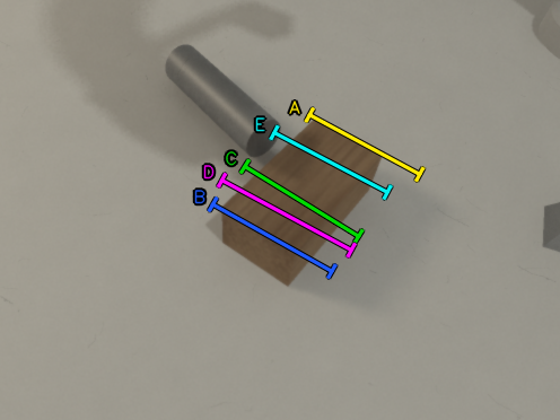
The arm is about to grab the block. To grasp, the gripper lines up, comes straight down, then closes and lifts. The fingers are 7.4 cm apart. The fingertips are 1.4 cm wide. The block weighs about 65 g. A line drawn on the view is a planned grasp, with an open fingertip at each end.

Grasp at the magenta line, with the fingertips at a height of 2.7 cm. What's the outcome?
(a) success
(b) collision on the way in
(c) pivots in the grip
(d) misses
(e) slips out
a
